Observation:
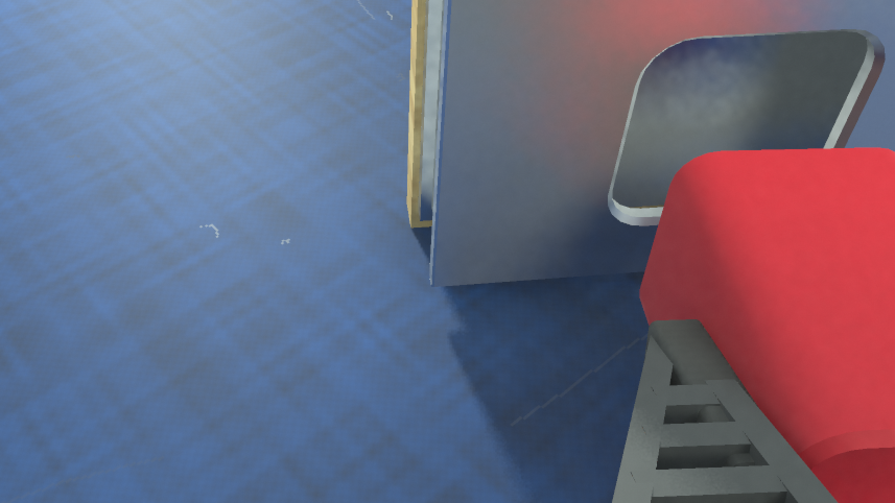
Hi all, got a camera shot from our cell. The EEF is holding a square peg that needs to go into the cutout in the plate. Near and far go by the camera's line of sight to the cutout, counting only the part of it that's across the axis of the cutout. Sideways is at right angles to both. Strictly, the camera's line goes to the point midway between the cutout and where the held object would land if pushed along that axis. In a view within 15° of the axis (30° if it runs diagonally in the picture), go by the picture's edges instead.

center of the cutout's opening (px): (738, 136)
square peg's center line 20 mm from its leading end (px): (816, 339)
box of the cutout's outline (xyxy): [606, 32, 893, 224]
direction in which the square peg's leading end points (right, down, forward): [-0.05, -0.68, 0.73]
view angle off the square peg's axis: 49°
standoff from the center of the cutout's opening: 13.5 mm
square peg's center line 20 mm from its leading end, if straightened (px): (822, 342)
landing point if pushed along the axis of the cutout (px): (726, 169)

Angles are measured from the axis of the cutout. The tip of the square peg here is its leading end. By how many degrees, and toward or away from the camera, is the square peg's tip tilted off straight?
4 degrees, away from the camera.

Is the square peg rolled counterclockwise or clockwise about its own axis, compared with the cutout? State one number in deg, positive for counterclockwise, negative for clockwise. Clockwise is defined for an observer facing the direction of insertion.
0

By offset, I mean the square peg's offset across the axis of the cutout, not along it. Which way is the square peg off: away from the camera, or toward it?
away

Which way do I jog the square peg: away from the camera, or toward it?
toward

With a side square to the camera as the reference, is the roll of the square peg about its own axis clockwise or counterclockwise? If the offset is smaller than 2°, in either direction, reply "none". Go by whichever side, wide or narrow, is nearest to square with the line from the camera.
clockwise

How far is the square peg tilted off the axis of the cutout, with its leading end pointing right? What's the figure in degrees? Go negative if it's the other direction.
1
